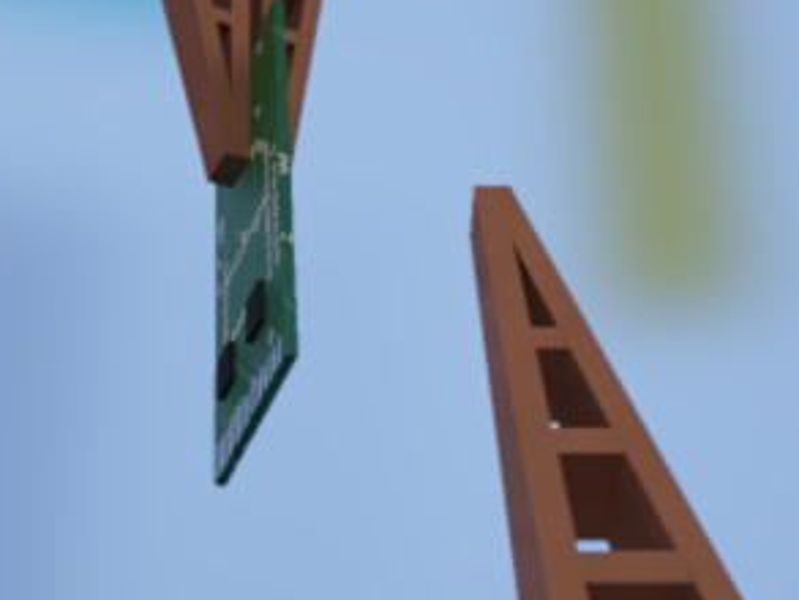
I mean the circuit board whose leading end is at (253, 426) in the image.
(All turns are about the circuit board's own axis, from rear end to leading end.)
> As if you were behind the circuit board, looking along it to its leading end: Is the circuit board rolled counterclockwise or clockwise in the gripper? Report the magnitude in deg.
7 degrees clockwise
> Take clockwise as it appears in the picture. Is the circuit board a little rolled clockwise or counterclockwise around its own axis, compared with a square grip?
counterclockwise
